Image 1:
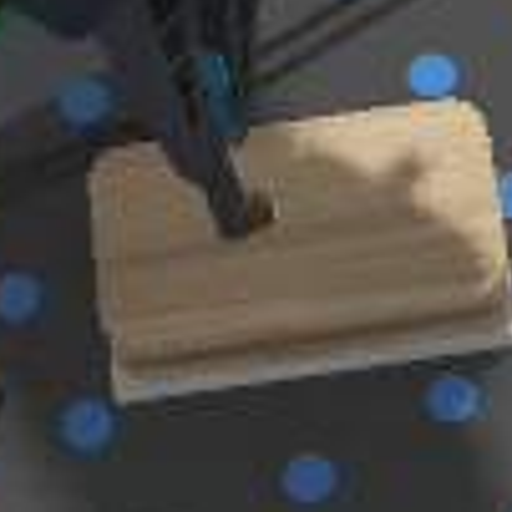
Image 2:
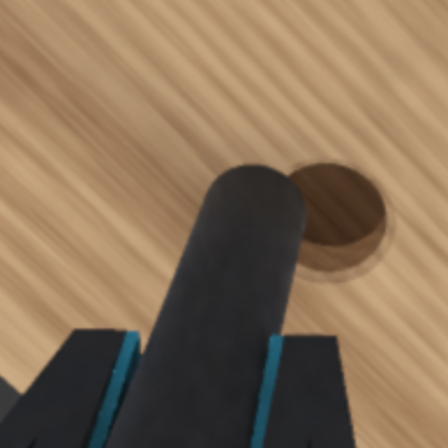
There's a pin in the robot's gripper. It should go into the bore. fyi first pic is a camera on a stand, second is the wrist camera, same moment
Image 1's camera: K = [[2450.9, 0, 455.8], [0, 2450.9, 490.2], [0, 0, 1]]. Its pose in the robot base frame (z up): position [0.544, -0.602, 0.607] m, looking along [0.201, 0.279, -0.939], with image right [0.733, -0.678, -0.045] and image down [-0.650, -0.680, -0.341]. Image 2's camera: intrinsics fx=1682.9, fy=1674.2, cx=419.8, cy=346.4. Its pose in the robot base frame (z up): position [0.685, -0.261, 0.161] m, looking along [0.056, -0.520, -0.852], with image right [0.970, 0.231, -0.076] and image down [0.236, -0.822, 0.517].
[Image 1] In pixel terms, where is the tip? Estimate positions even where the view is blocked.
(235, 226)

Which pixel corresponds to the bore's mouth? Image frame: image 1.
(252, 211)

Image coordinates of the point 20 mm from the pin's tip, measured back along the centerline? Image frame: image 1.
(220, 184)

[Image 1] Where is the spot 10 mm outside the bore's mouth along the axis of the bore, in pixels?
(247, 191)

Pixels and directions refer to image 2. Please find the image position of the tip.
(254, 213)

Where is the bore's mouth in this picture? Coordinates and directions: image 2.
(326, 222)

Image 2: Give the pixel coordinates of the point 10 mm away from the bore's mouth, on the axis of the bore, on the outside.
(319, 268)

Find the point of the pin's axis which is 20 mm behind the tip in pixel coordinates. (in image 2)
(229, 296)

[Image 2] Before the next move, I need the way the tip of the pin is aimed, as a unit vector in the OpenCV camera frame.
[0.01, -0.41, 0.91]

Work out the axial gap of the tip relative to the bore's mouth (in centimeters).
0.05

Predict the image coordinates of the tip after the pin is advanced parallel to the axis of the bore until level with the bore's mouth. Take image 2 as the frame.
(255, 211)

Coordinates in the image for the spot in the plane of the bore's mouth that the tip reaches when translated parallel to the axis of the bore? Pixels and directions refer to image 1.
(235, 227)

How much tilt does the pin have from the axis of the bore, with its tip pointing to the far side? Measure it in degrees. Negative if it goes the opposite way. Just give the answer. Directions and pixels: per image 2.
4

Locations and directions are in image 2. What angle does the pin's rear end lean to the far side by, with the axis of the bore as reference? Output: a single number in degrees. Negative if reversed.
-4

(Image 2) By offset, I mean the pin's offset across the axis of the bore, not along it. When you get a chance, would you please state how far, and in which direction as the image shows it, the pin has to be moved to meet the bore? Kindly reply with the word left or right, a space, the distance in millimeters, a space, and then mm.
right 6.6 mm

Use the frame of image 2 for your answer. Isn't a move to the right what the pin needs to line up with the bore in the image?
Yes
